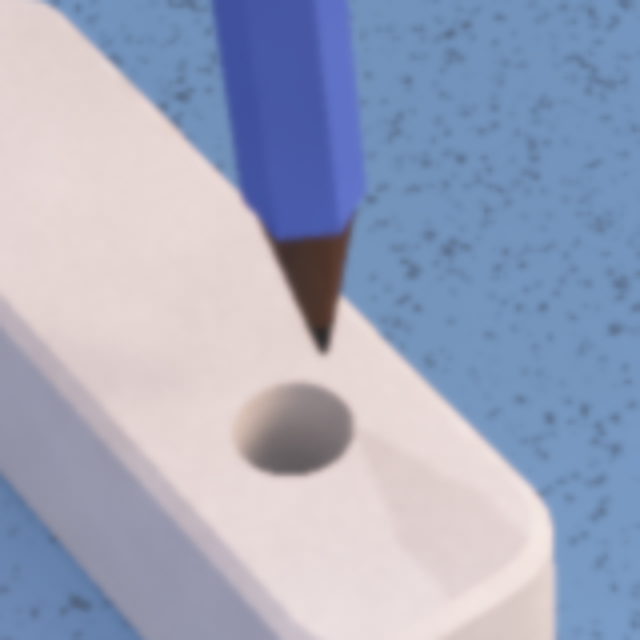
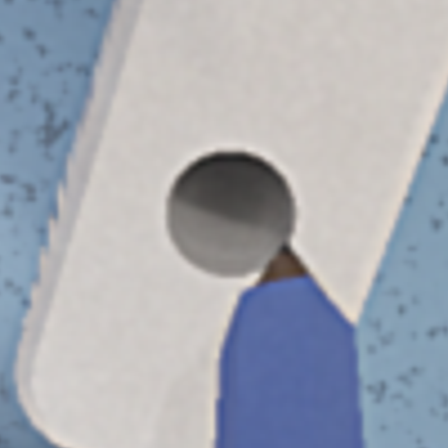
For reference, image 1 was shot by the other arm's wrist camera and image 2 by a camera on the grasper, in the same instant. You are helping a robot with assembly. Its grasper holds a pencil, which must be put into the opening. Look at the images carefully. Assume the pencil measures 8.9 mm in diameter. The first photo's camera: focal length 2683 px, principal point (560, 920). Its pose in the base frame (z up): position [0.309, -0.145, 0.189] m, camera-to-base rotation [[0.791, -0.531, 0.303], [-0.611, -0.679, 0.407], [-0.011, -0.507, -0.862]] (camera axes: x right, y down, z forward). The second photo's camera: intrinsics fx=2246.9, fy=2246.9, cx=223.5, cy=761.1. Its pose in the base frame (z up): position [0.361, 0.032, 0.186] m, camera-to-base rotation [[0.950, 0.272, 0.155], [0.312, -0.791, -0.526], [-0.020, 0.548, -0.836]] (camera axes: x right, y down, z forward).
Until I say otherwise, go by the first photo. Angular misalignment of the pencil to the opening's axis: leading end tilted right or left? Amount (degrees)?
0°
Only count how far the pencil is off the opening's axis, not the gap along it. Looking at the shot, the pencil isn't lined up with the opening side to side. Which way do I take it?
Left
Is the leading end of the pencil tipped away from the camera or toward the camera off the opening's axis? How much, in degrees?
0°
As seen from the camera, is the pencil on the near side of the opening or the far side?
far
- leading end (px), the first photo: (323, 350)
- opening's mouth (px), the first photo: (293, 428)
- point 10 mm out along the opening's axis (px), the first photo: (280, 339)
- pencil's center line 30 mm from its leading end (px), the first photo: (284, 40)
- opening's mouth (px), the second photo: (230, 214)
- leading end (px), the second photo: (286, 250)
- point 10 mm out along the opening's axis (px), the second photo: (228, 265)
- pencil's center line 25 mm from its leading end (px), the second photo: (287, 396)
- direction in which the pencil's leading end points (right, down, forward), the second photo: [0.02, -0.55, 0.84]
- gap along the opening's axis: 5.5 mm
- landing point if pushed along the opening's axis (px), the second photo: (286, 222)
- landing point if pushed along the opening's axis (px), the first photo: (329, 399)
